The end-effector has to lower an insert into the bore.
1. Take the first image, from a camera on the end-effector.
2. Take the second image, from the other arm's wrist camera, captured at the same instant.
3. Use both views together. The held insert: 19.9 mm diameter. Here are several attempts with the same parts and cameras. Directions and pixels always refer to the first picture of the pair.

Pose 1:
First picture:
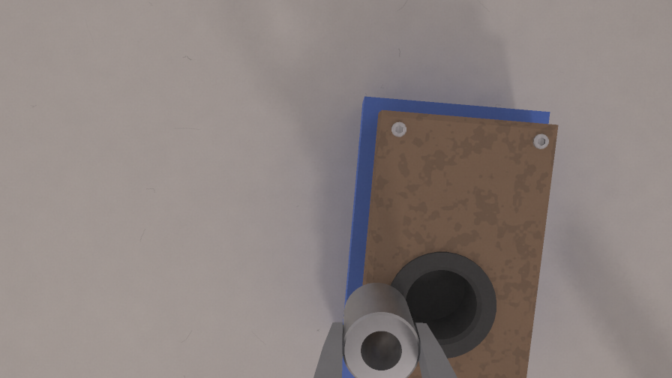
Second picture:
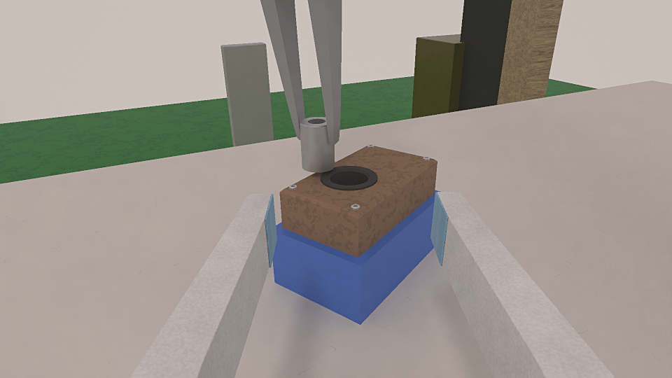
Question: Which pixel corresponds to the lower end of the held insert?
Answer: (376, 314)
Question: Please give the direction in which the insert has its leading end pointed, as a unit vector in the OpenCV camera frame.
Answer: [0.03, -0.10, 0.99]

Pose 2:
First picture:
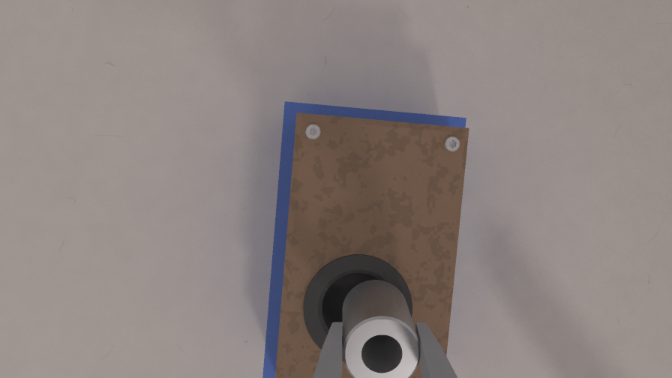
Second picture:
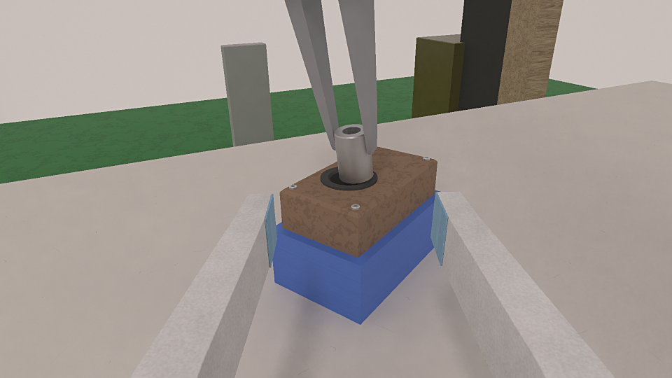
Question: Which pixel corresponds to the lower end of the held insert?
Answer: (374, 311)
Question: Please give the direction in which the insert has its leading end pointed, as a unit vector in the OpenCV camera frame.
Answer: [0.01, -0.17, 0.99]

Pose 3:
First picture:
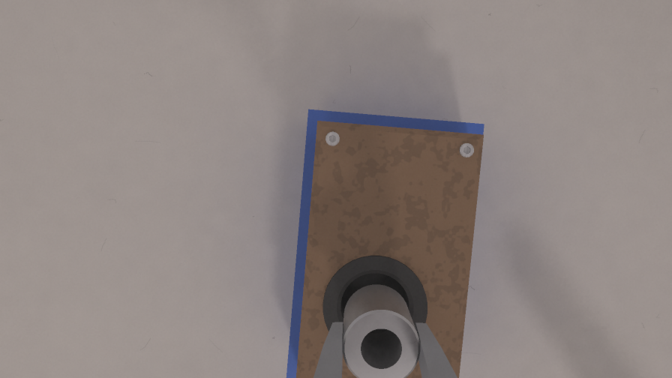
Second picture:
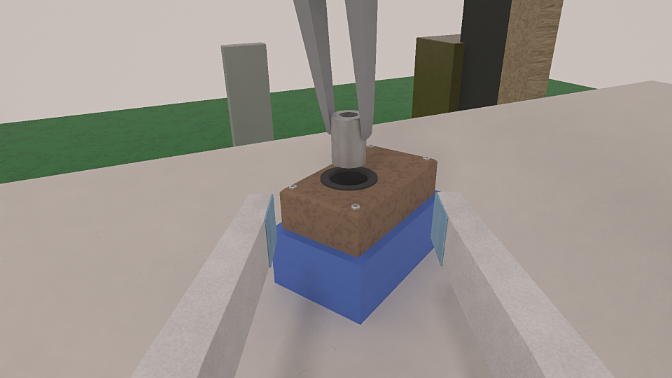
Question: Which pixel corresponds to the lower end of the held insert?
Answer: (376, 316)
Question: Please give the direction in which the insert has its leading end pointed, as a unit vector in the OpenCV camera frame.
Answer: [0.03, -0.06, 1.00]

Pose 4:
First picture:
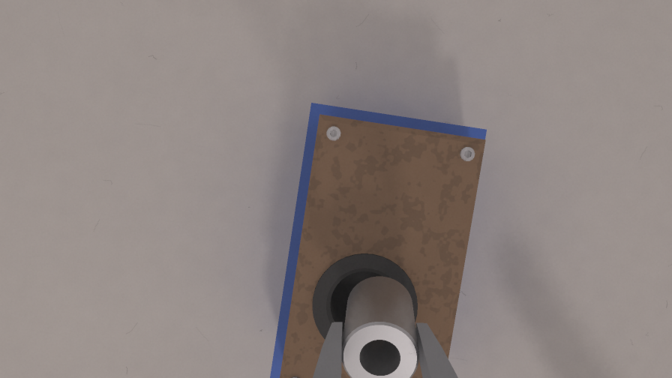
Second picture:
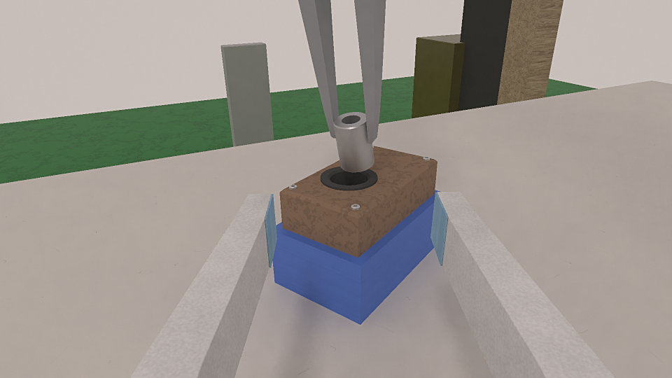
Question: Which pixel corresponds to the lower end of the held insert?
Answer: (379, 306)
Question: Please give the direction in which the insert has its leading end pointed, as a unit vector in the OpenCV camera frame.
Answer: [0.08, -0.26, 0.96]
